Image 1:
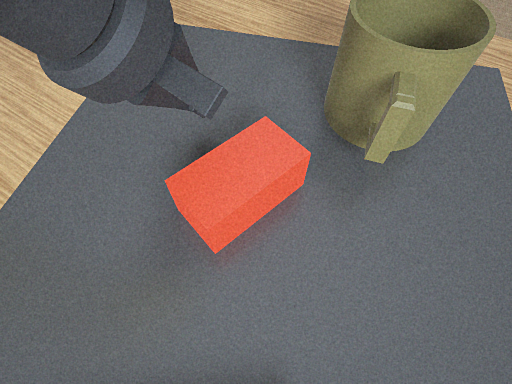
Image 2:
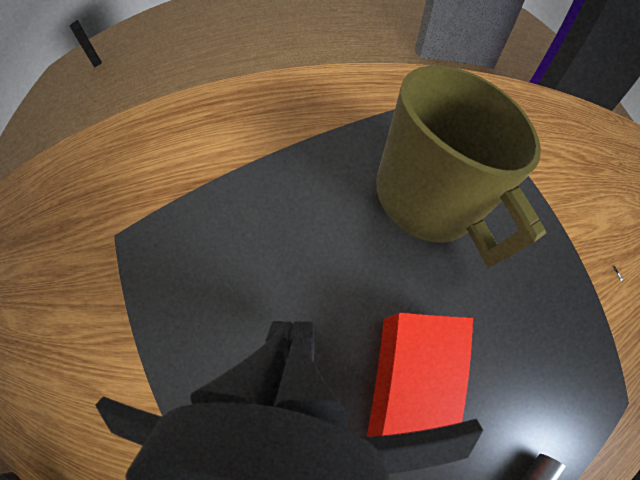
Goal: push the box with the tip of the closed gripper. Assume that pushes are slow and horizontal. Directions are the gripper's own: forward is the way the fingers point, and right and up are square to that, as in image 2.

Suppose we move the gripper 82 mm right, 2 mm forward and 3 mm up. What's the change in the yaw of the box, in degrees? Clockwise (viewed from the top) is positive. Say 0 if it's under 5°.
53
